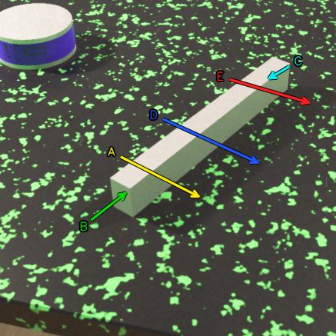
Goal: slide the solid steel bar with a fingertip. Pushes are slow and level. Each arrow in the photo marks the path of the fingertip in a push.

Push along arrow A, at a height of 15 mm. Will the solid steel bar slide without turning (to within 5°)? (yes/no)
no
